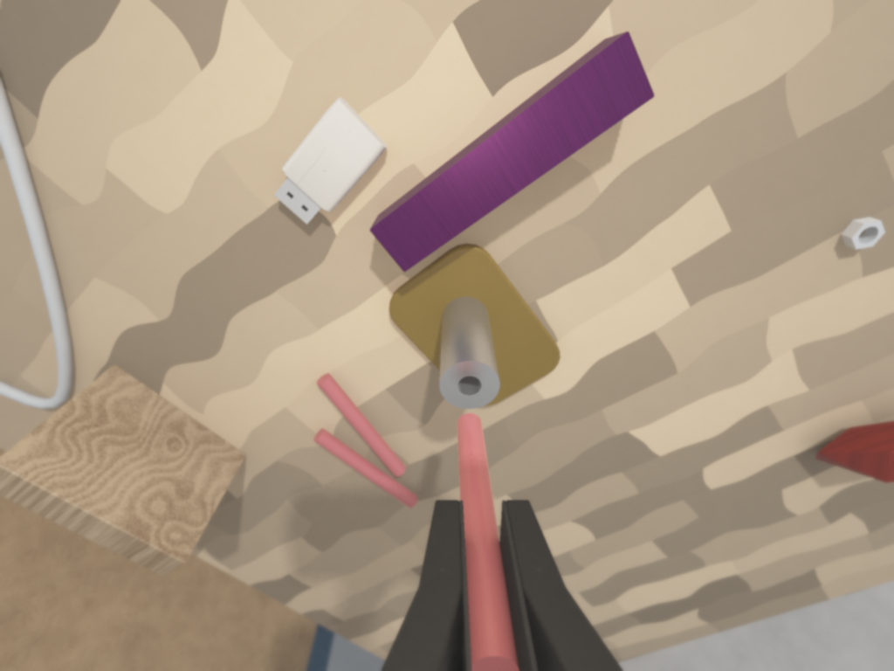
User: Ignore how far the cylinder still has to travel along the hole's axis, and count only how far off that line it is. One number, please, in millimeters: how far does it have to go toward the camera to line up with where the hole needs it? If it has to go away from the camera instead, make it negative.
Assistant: +5 mm
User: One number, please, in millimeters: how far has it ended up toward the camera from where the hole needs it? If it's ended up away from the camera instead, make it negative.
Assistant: -5 mm
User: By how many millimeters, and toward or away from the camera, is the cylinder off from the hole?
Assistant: 5 mm away from the camera.
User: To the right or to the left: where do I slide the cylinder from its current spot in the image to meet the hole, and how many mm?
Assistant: To the right, 1 mm
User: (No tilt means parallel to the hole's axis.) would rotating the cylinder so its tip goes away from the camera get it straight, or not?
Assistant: no
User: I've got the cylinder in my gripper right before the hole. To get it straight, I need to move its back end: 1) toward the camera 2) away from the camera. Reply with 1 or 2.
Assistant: 2
